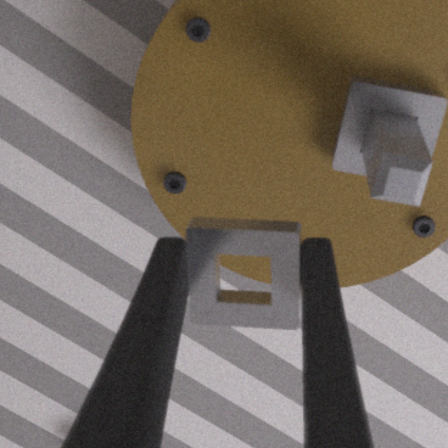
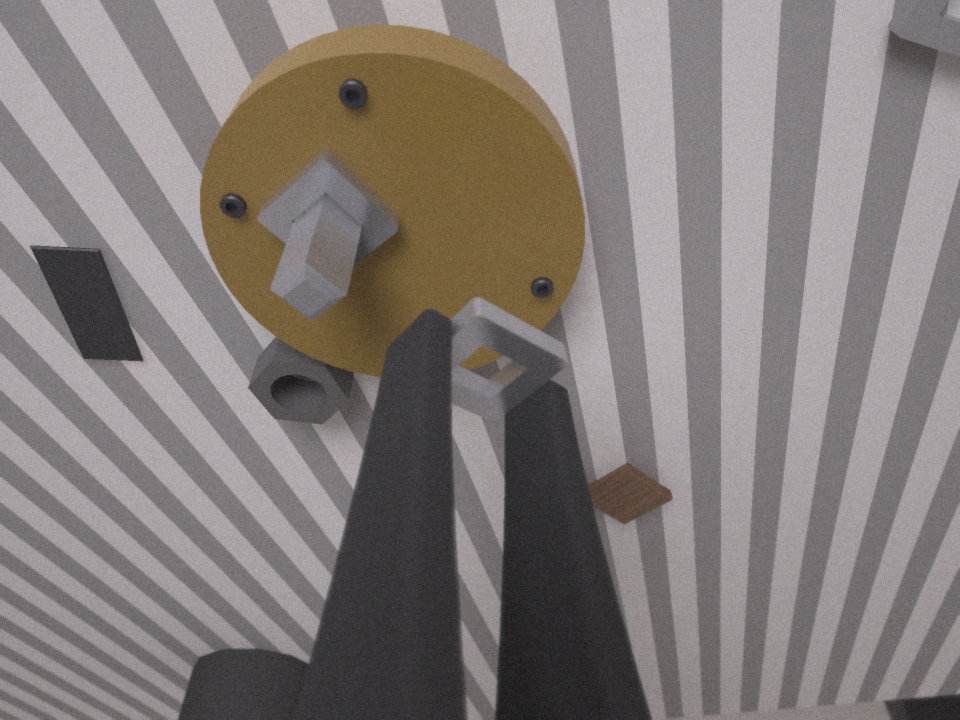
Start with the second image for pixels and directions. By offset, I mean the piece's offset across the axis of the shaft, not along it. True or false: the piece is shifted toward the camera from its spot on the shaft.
False

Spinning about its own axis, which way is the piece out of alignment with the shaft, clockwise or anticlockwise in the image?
It's out anticlockwise.

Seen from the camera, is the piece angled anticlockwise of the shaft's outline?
Yes

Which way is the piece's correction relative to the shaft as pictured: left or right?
Left

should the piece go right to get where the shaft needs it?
no

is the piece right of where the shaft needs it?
yes

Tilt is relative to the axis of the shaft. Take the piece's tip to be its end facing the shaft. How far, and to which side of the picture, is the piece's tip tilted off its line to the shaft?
4° to the left

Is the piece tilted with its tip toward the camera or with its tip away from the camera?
It's tilted 3° with its tip toward the camera.

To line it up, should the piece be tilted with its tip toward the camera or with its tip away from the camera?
Tilt it 3° with its tip away from the camera.

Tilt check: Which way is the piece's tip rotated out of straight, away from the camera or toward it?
The tip is rotated 3° toward the camera.
